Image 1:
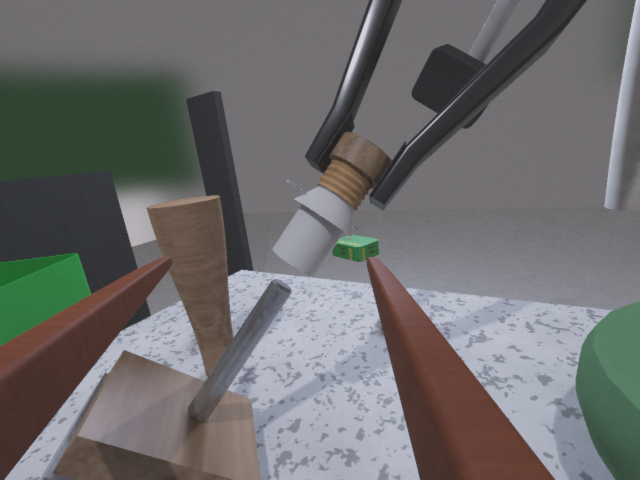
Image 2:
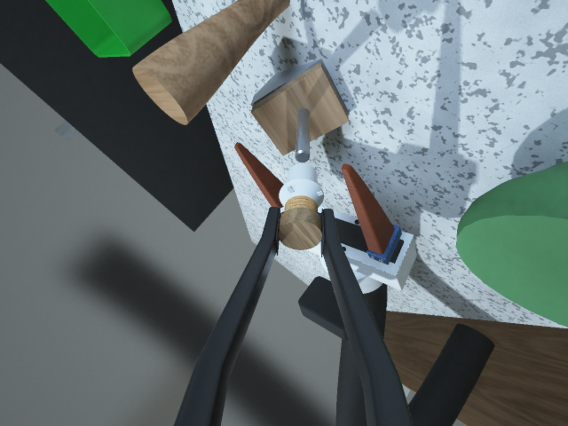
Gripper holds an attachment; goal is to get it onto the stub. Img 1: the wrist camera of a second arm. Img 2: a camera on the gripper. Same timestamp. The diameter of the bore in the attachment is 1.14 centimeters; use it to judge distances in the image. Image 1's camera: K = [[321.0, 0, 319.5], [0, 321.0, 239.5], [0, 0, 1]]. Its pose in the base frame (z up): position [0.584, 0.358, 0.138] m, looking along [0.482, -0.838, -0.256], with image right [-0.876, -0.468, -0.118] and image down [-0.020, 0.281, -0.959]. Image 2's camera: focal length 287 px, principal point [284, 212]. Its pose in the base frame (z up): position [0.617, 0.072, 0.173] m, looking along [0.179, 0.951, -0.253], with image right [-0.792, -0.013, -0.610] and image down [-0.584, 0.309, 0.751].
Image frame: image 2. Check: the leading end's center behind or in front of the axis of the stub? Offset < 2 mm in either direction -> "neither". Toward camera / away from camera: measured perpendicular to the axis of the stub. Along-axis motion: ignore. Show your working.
Image 2: leading end at [302, 175], stub at [302, 157]
Image 1: leading end at [293, 263], stub at [283, 284]
Let g be the gap along the axis, d the offset away from image 2's camera, and s the offset to the right in image 2
s ≈ 0.3 mm
In image 2 it looks 12.5 mm out along the axis: 0.54 g + 0.84 d = 12.5
In image 1 it looks 9.4 mm out along the axis: 0.98 g - 0.2 d - 0.04 s = 9.4
Solving: g = 11.2 mm, d = 7.7 mm
Final answer: Behind
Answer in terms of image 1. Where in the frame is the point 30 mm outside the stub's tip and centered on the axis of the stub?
[320, 227]
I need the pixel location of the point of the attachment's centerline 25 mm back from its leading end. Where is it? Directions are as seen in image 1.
[326, 213]
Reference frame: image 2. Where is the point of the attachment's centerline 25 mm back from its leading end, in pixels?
[301, 199]
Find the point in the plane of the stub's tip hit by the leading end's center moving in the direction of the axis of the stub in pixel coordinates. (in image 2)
[302, 166]
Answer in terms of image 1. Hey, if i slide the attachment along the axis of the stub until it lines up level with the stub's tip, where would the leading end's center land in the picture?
[278, 285]
